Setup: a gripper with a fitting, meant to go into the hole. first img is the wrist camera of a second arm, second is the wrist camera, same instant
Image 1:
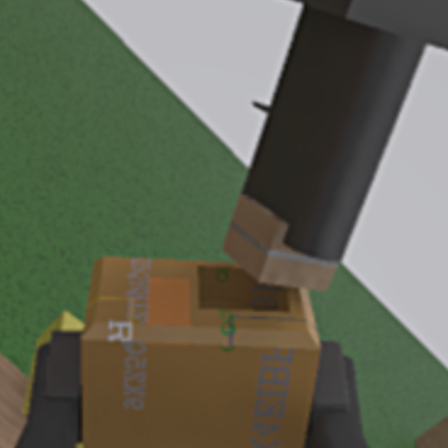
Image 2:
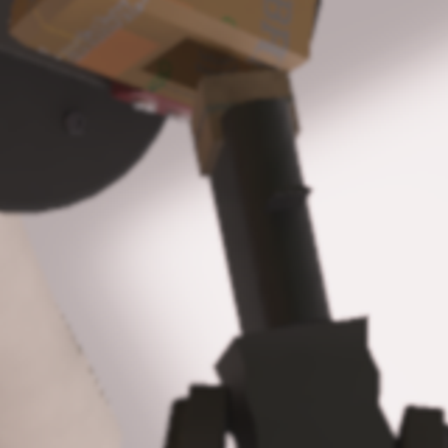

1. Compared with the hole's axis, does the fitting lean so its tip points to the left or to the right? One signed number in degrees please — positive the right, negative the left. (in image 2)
-17.0
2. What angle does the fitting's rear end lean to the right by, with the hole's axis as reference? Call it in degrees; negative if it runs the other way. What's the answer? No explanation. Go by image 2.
17.0
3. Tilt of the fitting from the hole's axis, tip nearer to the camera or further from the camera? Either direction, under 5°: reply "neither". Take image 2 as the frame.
neither
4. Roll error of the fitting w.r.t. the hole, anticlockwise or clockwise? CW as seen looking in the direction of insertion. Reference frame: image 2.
anticlockwise
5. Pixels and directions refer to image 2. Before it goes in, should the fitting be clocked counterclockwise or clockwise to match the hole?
clockwise
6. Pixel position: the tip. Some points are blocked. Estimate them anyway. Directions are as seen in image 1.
(273, 271)
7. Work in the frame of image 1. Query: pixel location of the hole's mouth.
(242, 288)
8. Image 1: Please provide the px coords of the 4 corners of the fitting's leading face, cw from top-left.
(223, 252), (285, 261), (323, 291), (259, 281)
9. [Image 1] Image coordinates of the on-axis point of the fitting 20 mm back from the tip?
(316, 150)
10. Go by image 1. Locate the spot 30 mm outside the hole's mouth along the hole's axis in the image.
(262, 103)
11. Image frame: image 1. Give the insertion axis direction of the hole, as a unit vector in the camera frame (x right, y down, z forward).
[-0.04, 0.78, 0.62]
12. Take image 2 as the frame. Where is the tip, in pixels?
(236, 93)
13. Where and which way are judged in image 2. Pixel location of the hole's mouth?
(204, 70)
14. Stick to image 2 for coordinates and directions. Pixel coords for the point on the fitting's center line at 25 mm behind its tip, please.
(268, 253)
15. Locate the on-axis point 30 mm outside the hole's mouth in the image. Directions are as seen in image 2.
(183, 267)
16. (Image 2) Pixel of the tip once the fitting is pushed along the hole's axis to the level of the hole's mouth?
(237, 77)
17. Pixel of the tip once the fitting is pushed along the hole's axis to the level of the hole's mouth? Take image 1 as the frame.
(271, 284)
